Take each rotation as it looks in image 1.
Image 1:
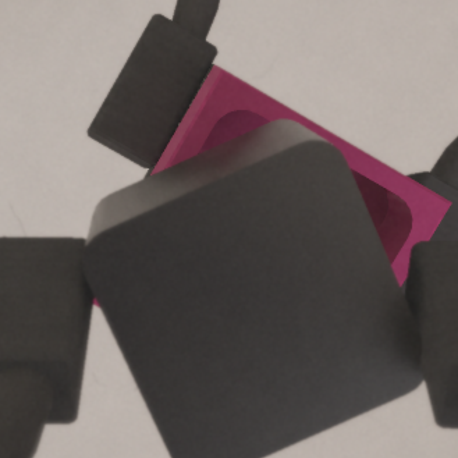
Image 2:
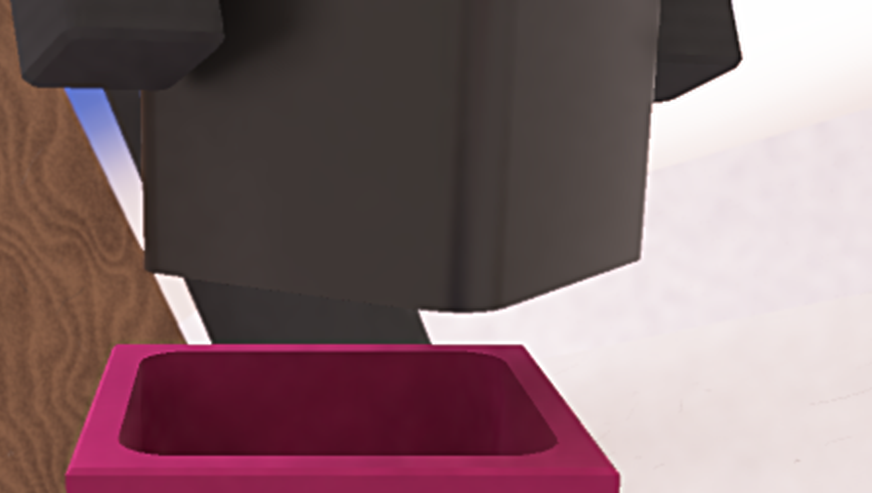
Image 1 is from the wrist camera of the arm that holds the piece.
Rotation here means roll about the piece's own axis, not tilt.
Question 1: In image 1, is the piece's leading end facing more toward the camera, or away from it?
Away
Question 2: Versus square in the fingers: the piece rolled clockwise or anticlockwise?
Anticlockwise
